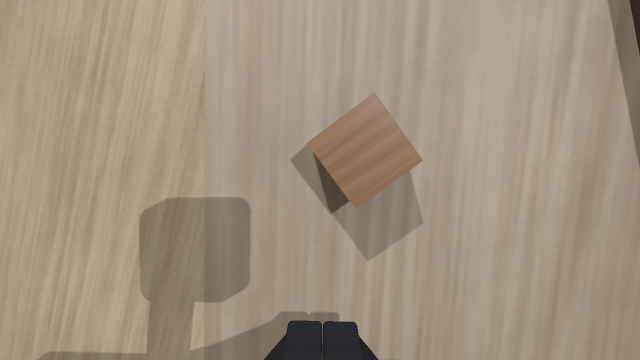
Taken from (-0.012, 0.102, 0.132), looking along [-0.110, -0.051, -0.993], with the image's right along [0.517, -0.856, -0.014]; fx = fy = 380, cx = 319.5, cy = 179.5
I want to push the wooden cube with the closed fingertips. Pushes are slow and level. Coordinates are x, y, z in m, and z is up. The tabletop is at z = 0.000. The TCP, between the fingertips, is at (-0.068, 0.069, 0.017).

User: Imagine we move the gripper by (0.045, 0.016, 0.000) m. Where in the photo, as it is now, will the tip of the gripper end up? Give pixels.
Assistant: (353, 193)

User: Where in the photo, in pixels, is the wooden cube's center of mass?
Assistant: (361, 150)

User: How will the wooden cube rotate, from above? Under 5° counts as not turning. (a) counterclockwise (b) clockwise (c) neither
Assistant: c
